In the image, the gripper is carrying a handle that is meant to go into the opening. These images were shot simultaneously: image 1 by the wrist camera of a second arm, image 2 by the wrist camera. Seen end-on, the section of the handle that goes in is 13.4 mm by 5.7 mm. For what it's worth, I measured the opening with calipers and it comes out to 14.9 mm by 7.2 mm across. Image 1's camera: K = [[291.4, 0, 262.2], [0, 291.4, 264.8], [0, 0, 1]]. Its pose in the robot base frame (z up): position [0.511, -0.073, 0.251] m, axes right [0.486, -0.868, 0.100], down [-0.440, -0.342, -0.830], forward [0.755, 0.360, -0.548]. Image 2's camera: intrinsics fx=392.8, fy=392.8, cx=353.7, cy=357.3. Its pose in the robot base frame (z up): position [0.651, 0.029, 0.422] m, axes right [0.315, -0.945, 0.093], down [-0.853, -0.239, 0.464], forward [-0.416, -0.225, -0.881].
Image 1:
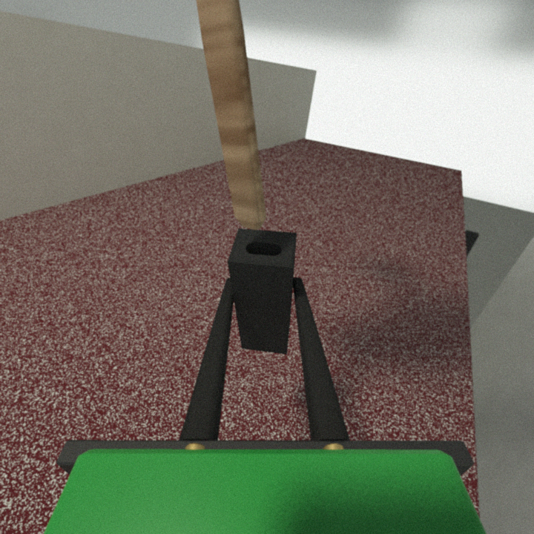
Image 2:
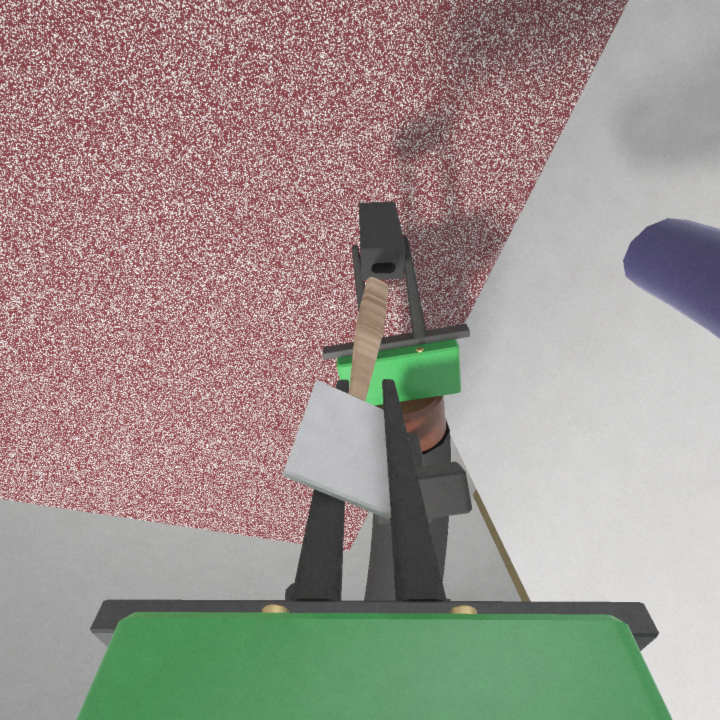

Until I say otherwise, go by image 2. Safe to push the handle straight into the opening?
No. Tilt the handle's back end 5° to the right and 12° further from the camera, pivoting on its leading end. Turn it 26° anticlockwise, as seen from its back end. Shift the handle 4 mm to the right and 1 mm nearer to the camera. Then slide it straight in.

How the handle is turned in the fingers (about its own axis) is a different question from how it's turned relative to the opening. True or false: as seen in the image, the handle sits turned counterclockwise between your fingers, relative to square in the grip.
False

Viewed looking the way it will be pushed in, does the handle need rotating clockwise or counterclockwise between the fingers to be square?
counterclockwise
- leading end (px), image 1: (251, 226)
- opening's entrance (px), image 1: (263, 248)
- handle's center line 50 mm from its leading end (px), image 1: (226, 65)
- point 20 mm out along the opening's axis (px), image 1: (262, 208)
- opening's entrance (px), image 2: (383, 268)
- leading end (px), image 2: (378, 282)
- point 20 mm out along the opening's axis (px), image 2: (385, 285)
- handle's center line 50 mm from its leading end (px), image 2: (371, 319)
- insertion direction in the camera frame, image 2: [-0.01, -0.67, 0.74]
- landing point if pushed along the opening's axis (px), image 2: (376, 271)
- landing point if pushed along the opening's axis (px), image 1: (253, 251)

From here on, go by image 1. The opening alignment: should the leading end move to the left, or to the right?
right

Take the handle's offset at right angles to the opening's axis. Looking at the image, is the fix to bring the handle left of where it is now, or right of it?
The fix is to bring it right.

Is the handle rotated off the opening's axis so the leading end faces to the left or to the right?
right

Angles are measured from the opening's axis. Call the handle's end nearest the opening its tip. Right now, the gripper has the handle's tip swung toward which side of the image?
Right
